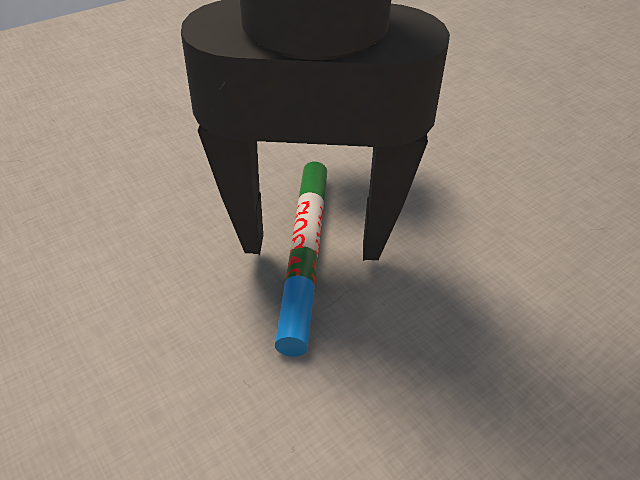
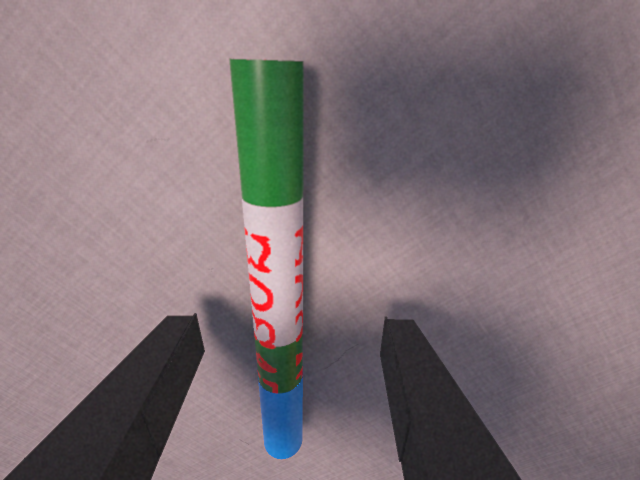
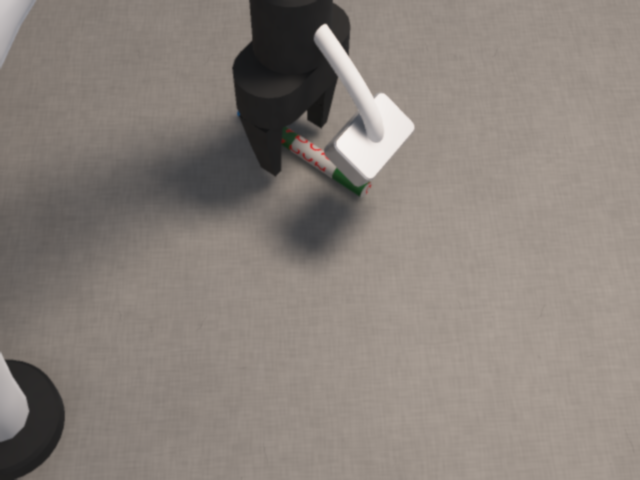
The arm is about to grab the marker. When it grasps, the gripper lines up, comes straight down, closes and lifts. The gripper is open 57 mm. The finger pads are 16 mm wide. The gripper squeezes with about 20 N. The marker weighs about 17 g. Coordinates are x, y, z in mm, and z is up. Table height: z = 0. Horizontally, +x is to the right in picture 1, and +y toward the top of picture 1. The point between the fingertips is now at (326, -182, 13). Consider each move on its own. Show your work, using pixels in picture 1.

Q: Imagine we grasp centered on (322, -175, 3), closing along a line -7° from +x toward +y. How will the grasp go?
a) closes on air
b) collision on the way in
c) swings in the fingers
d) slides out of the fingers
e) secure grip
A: Open fingertips: (256, 246) and (353, 256)
Their height above the table: 3 mm
Way in: clear.
The fingers overlap it by 13 mm from their tips.
Width at the pads: 16 mm
Once gripped, the pads press on it head-on.
Weight: about 17 g
Center of mass: (304, 246), 1 mm horizontally from the middle of where it's gripped
The pads can hold that.
Answer: e

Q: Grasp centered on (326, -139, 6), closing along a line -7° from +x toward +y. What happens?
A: Open fingertips: (267, 203) and (358, 212)
Their height above the table: 6 mm
Way in: clear.
The fingers overlap it by 10 mm from their tips.
Width at the pads: 15 mm
Once gripped, the pads press on it head-on.
Weight: about 17 g
Center of mass: (304, 246), 37 mm horizontally from the middle of where it's gripped
The pads can hold that.
Answer: It's held firmly, and lifts cleanly.

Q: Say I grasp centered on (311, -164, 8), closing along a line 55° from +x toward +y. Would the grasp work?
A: Open fingertips: (256, 260) and (315, 206)
Their height above the table: 8 mm
Way in: a finger hits the marker at (310, 193).
Answer: No

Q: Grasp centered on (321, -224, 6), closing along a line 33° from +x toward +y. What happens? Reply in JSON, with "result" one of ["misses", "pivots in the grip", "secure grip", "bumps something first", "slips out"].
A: Open fingertips: (253, 339) and (346, 293)
Their height above the table: 6 mm
Way in: clear.
The fingers overlap it by 10 mm from their tips.
Width at the pads: 30 mm
Once gripped, the pads press on it head-on.
Weight: about 17 g
Center of mass: (304, 246), 51 mm horizontally from the middle of where it's gripped
The pads can hold that.
Answer: {"result": "secure grip"}

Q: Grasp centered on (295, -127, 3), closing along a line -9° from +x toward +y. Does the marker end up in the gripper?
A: Open fingertips: (220, 192) and (307, 202)
Their height above the table: 3 mm
Way in: a finger hits the marker at (312, 179).
Answer: No.

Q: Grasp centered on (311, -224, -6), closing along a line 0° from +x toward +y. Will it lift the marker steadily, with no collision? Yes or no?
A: Open fingertips: (229, 328) and (336, 329)
Their height above the table: -6 mm
Way in: a finger hits the table at (336, 310).
Answer: No

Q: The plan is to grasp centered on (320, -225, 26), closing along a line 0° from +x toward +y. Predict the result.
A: Open fingertips: (241, 290) and (357, 292)
Their height above the table: 26 mm
Way in: clear.
Between the pads: nothing. They close 10 mm short of it.
Answer: The fingers miss it, and close on air.
